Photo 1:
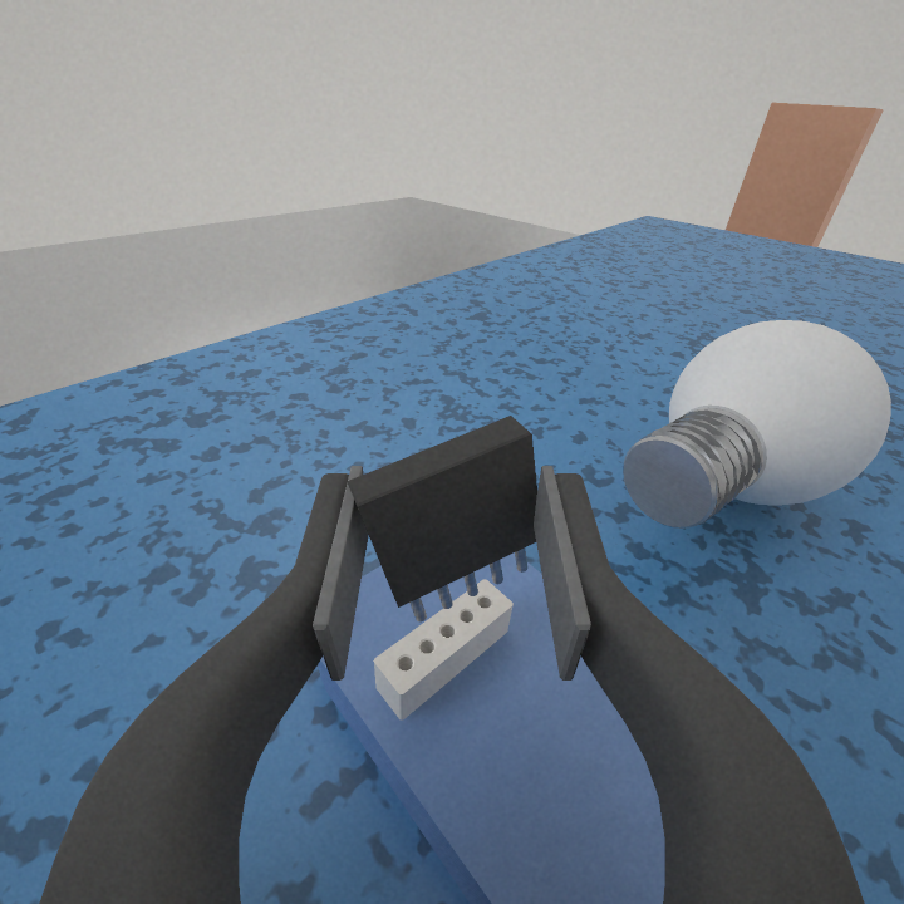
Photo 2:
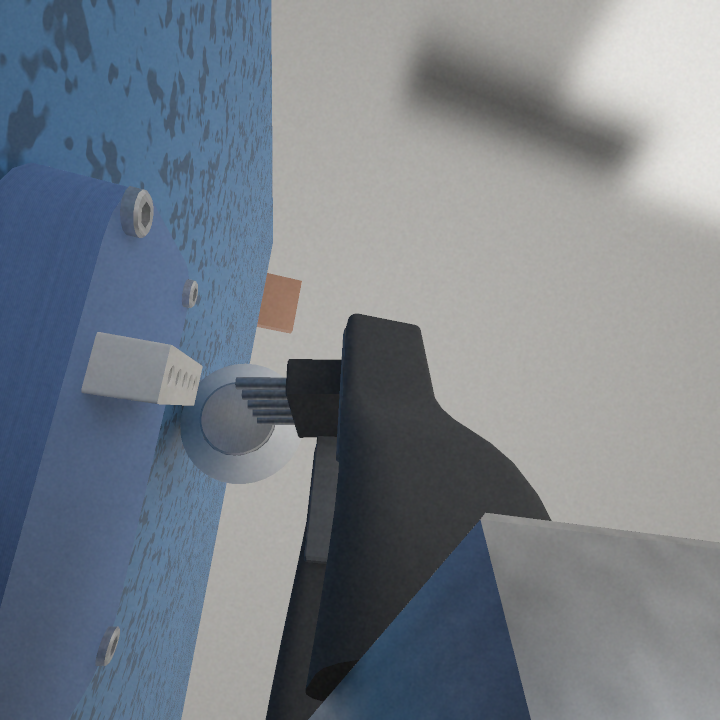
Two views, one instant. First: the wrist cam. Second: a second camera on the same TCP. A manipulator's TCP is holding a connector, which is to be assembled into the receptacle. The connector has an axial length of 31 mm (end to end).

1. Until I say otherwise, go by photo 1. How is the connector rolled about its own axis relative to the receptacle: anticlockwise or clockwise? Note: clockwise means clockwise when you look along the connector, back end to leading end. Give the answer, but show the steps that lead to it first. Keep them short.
Across its leading end, its midline runs from (416, 619) to (526, 565)
Matched to the receptacle, that would run from (426, 633) to (514, 554)
So it's rolled about 18° clockwise
Answer: clockwise

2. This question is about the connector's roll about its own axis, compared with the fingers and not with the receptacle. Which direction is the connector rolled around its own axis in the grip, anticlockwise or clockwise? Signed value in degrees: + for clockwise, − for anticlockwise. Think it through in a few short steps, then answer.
Across its leading end, its midline runs from (416, 619) to (526, 565)
Square in the fingers, that would run from (412, 598) to (535, 584)
So it's rolled about 24° anticlockwise
Answer: -24

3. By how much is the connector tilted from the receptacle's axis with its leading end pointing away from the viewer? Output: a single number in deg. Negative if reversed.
+1

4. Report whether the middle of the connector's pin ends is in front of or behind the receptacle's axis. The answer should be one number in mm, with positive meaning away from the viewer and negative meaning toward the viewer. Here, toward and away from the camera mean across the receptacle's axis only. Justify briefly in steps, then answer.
Photo 1: leading end at (473, 591), receptacle at (447, 630)
Photo 2: leading end at (248, 403), receptacle at (184, 381)
Let g be the gap along the axis, d the offset away from photo 1's camera, and s the offset to the right in photo 1
s ≈ 4.0 mm
In photo 1 it looks 6.9 mm out along the axis: 0.54 g + 0.84 d - 0.03 s = 6.9
In photo 2 it looks 11.7 mm out along the axis: 0.98 g + 0.15 d + 0.12 s = 11.7
Solving: g = 11.3 mm, d = 1.1 mm
Answer: +1.1

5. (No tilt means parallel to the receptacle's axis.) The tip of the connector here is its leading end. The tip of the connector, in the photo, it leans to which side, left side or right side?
right

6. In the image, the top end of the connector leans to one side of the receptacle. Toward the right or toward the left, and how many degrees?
Toward the left, 13°
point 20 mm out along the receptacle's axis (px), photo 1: (453, 561)
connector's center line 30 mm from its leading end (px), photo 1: (441, 462)
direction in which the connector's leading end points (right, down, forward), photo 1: [0.18, 0.79, 0.59]
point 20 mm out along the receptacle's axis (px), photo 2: (298, 399)
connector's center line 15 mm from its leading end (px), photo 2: (328, 404)
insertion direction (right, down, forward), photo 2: [-0.96, -0.18, -0.22]
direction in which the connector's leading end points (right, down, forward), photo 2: [-1.00, -0.01, -0.07]
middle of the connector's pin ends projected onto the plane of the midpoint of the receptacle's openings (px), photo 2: (185, 394)
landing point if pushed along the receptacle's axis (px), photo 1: (468, 628)

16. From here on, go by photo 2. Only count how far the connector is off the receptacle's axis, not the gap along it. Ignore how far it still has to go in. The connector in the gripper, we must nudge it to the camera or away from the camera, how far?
To the camera, 3.4 mm.
